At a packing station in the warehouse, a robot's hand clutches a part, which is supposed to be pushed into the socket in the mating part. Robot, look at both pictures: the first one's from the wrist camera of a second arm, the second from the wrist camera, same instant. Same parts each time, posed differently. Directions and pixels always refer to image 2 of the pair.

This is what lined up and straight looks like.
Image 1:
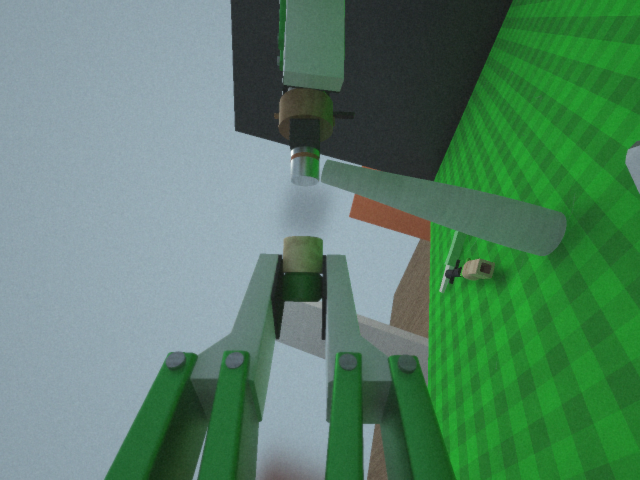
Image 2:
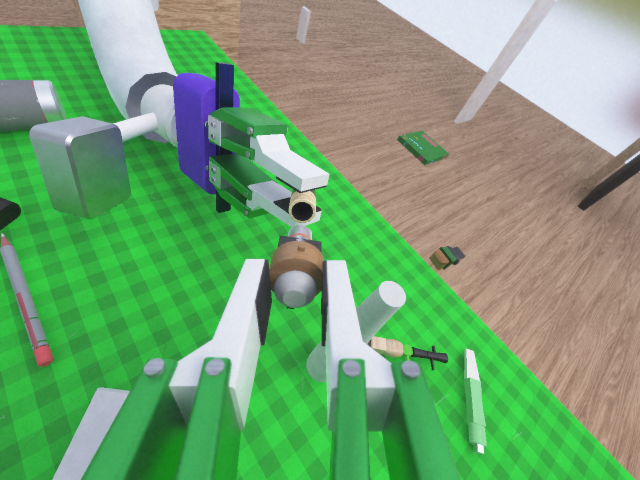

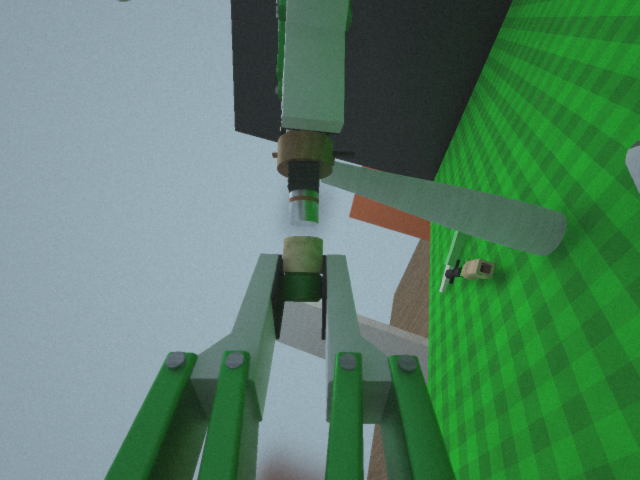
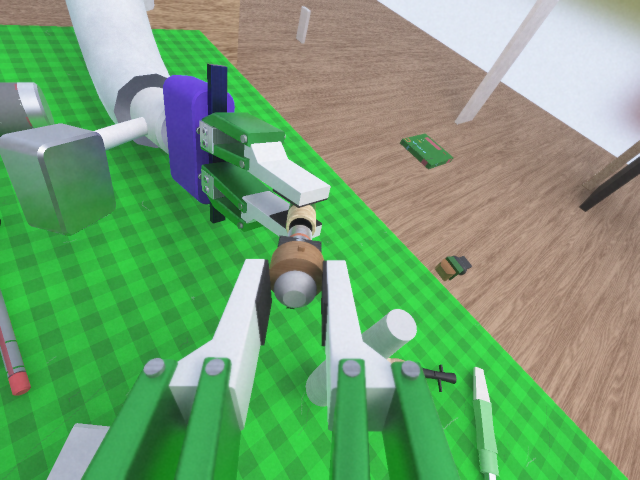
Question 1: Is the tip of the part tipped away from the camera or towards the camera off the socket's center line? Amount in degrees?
0°
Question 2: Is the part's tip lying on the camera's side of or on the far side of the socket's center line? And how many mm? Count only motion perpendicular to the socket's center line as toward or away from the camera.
0.0 mm
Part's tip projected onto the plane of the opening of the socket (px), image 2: [300, 228]
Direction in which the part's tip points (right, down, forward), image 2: [-0.01, -0.55, 0.83]

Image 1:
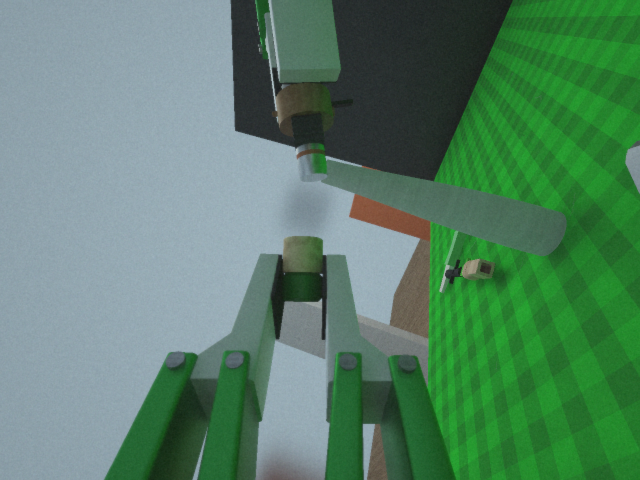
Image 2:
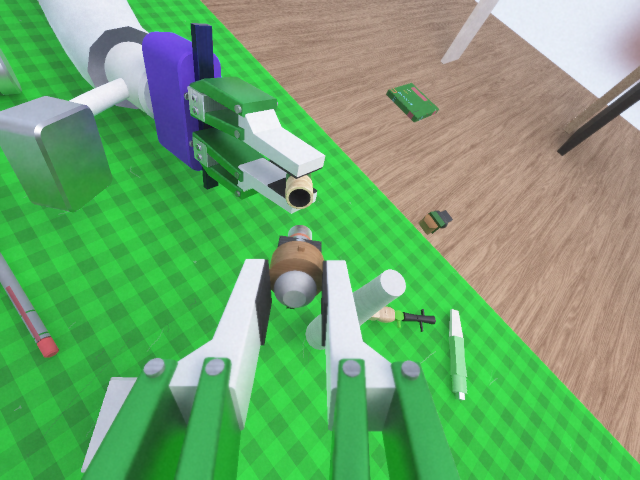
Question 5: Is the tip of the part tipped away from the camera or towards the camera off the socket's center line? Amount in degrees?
9° away
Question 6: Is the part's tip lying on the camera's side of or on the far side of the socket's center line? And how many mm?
3.9 mm to the far side
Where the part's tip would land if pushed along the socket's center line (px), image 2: [299, 203]
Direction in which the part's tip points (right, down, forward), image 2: [-0.01, -0.55, 0.83]
